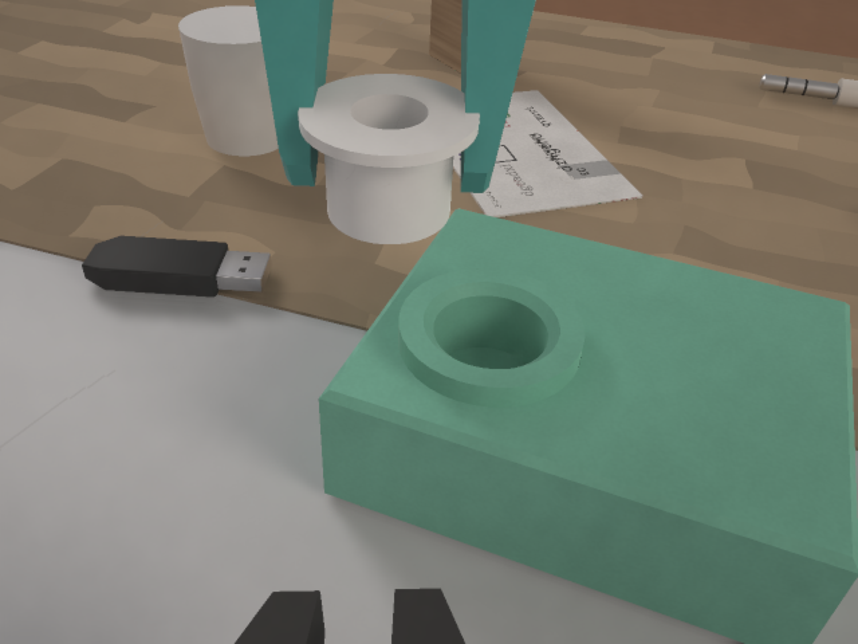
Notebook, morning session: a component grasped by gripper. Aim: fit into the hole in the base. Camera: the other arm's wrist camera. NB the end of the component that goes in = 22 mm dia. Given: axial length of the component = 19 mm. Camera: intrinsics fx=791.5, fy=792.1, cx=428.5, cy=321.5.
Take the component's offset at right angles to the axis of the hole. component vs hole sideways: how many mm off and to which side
20.4 mm, left

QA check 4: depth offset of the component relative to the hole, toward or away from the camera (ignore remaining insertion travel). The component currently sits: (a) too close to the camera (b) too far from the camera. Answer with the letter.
b

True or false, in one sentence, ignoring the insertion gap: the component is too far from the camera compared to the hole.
True, it is too far from the camera.

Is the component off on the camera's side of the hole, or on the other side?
the other side
